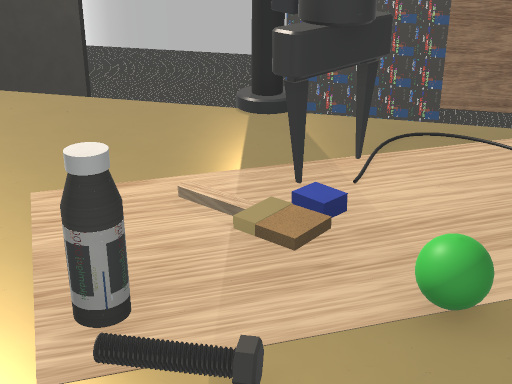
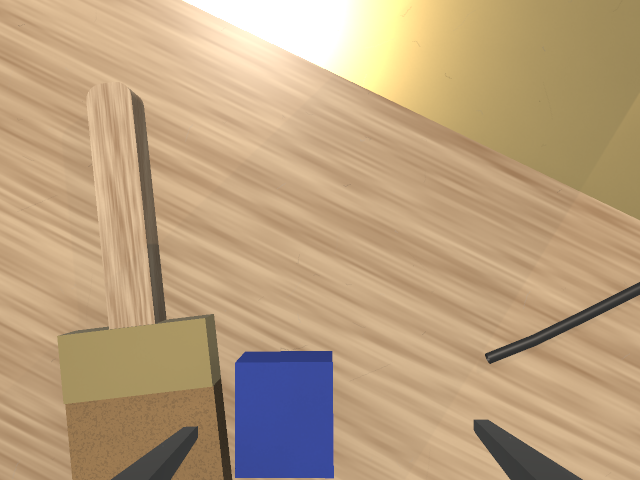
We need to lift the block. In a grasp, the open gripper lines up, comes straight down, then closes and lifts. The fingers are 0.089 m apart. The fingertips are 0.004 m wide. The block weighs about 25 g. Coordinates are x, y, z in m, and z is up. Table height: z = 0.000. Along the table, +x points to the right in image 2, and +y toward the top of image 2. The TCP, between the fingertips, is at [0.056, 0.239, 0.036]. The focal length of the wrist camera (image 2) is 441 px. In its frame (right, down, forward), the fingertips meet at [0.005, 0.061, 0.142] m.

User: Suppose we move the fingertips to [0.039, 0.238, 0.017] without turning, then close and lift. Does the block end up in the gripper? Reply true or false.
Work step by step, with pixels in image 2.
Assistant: Open fingertips: [170, 411] and [411, 405]
Their height above the table: 0.017 m
Way in: clear.
The fingers overlap it by 0.003 m from their tips.
Width at the pads: 0.035 m
Once gripped, the pads press on it head-on.
Weight: about 25 g
Center of mass: [286, 410], 0.003 m horizontally from the middle of where it's gripped
The pads can hold that.
Answer: true
